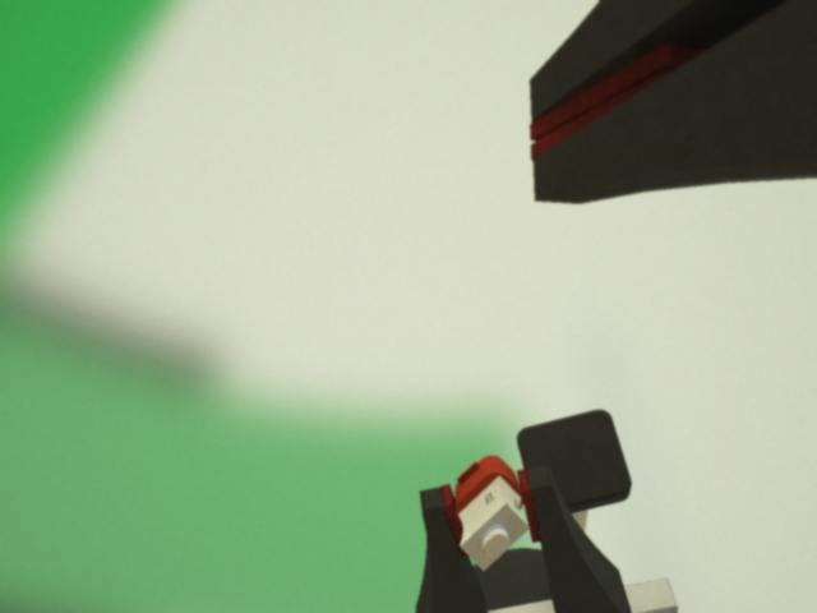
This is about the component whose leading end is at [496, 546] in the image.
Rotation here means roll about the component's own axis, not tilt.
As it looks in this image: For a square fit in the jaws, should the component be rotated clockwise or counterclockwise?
Clockwise
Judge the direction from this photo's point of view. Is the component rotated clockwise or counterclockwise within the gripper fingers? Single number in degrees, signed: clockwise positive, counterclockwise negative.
-31.6
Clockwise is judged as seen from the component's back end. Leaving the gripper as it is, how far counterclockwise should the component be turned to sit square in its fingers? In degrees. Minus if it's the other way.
+31.6
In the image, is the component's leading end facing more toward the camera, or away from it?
Toward
